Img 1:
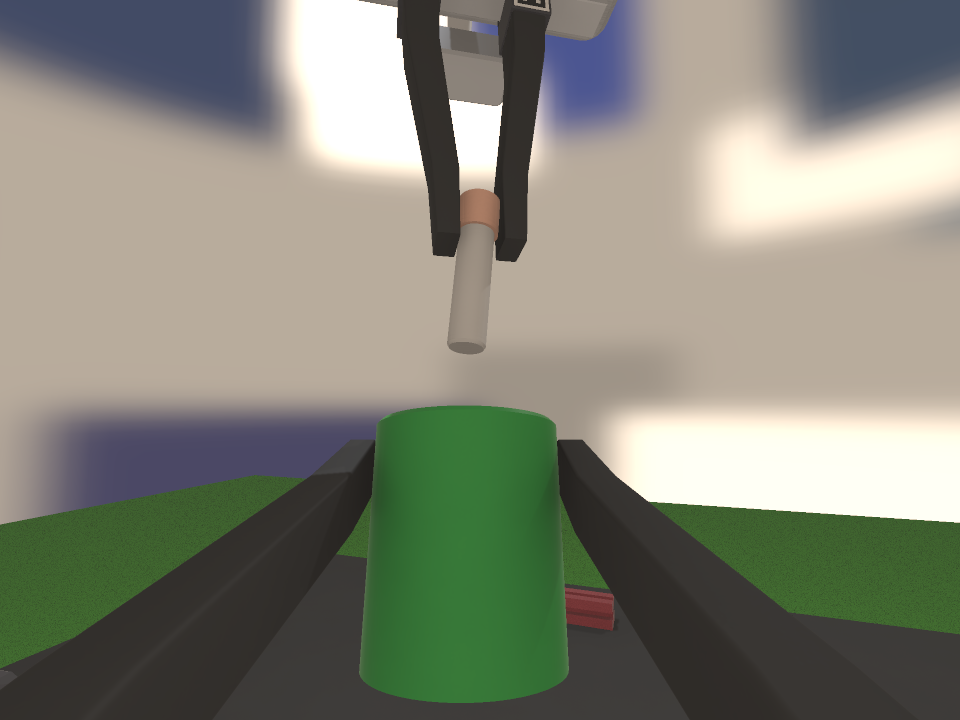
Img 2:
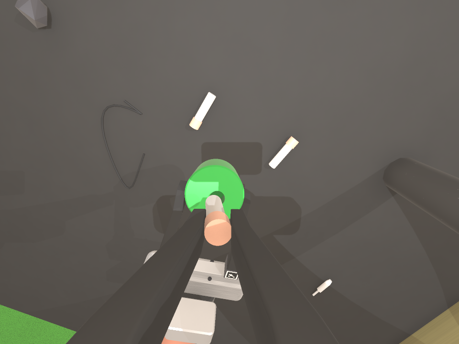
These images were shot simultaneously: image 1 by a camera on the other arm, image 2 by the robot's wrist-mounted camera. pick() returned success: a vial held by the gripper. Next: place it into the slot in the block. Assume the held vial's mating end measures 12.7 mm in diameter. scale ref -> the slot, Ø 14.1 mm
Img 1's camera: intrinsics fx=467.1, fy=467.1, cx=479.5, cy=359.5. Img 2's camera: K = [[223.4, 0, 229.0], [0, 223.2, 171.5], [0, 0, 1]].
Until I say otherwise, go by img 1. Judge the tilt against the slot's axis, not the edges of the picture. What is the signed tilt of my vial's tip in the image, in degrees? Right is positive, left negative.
-4°
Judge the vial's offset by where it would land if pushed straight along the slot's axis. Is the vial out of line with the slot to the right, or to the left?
left
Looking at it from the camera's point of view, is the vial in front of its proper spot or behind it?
behind
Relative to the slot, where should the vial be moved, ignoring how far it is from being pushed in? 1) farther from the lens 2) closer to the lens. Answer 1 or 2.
2
